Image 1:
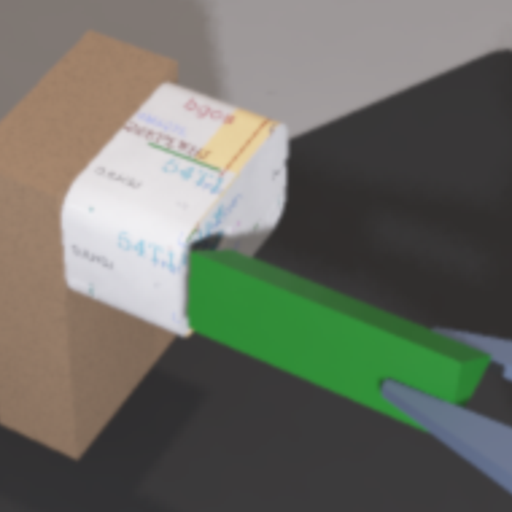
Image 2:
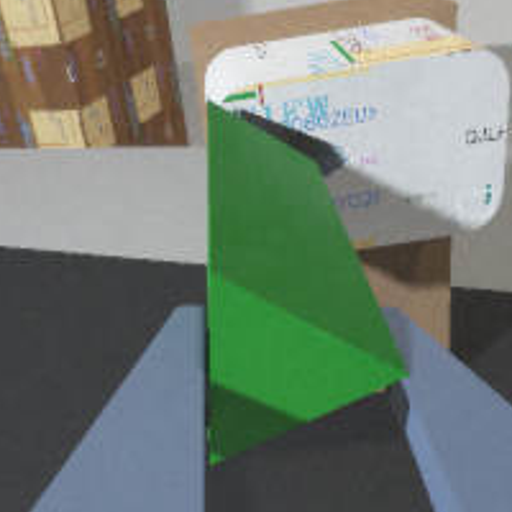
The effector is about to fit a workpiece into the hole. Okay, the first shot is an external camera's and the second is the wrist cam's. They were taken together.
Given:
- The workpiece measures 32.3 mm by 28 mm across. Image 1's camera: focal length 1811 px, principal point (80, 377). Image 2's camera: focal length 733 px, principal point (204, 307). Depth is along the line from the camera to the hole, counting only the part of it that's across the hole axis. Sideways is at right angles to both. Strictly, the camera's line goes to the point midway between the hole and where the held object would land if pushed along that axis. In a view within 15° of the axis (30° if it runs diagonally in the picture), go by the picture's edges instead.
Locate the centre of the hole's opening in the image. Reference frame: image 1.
(205, 260)

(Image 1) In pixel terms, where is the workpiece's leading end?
(203, 276)

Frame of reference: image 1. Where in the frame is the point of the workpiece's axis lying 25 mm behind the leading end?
(266, 302)

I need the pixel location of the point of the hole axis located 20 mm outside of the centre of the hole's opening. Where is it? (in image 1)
(255, 281)

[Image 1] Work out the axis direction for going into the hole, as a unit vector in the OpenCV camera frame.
[-0.84, -0.38, 0.39]

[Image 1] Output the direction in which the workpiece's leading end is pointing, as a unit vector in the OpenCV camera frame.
[-0.82, -0.38, 0.43]

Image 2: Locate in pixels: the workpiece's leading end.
(243, 161)

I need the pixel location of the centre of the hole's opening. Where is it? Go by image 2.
(285, 166)

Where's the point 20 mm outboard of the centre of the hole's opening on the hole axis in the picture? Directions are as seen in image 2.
(297, 194)

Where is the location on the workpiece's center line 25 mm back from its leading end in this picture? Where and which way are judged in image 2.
(248, 195)

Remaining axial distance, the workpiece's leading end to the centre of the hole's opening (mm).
5.8 mm

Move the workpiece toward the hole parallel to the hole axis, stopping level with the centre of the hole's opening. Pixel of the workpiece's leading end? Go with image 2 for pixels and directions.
(241, 154)

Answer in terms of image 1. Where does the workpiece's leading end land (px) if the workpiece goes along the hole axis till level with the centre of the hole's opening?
(188, 270)

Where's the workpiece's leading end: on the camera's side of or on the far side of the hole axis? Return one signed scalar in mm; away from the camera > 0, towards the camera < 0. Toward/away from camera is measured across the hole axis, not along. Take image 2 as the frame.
-7.5

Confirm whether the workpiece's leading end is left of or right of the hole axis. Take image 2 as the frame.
left

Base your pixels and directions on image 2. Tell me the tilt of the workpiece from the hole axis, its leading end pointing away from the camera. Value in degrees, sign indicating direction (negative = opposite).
3

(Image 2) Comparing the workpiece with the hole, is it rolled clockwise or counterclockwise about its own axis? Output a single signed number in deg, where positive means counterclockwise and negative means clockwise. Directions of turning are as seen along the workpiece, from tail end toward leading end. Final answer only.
-8

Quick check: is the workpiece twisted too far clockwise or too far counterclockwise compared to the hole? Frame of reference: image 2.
clockwise

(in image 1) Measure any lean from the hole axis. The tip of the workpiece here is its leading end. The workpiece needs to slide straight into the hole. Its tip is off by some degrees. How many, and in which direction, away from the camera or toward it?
3 degrees, away from the camera.
